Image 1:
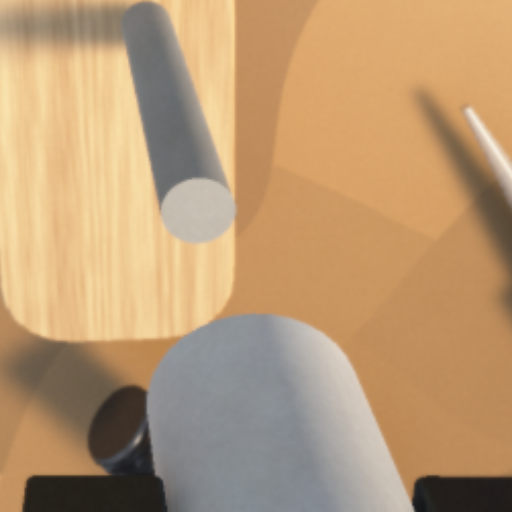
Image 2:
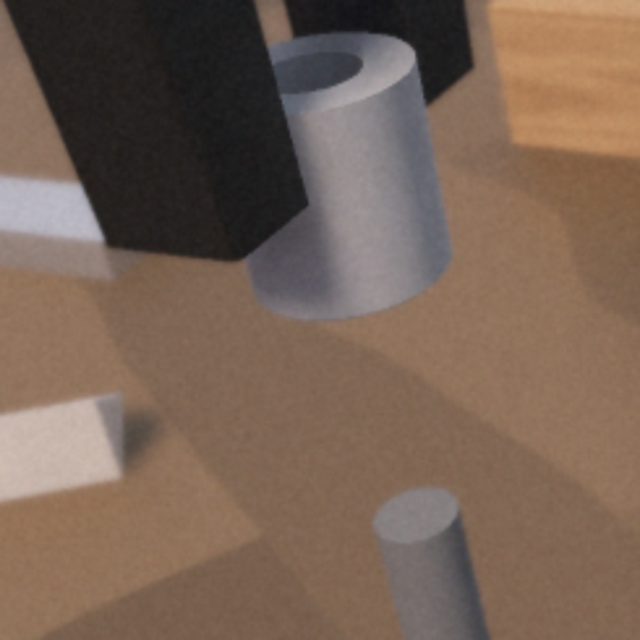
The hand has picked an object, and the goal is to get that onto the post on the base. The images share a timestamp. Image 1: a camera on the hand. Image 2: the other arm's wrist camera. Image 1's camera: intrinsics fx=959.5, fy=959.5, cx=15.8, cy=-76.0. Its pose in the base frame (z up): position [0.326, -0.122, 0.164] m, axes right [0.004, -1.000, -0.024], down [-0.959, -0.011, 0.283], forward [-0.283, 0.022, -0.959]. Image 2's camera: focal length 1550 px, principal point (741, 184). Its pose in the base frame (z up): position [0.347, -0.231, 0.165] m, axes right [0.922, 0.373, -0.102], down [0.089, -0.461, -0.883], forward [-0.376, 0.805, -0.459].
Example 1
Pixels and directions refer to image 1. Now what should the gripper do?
It's lined up and straight, so push it straight on.
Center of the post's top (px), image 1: (198, 211)
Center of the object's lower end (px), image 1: (251, 401)
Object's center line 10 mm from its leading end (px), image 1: (280, 506)
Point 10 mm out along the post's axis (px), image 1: (214, 269)
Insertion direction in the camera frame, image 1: [0.02, -0.28, 0.96]
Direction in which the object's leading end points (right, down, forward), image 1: [0.03, -0.26, 0.96]
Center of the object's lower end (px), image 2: (354, 270)
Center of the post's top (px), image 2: (416, 514)
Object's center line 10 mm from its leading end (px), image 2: (331, 166)
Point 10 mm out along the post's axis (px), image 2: (394, 428)
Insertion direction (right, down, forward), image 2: [0.10, 0.88, 0.46]
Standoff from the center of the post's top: 26.8 mm
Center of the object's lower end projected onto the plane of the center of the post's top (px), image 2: (415, 515)
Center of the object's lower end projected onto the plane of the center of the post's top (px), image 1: (198, 211)
